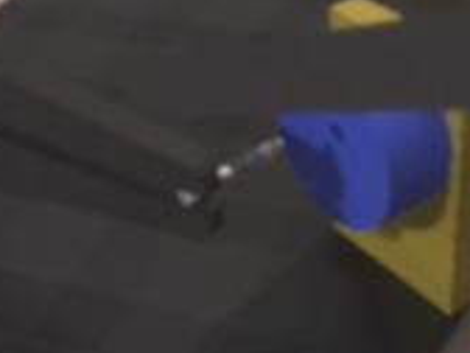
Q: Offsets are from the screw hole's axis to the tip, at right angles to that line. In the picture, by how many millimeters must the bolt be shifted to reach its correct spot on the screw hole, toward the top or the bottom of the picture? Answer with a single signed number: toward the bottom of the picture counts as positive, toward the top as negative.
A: +3.5 mm
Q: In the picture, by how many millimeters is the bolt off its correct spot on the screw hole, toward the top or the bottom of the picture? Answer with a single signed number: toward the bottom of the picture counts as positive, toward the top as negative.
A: -3.5 mm
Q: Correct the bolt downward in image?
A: Yes
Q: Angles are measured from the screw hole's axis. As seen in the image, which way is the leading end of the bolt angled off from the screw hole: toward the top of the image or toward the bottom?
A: top
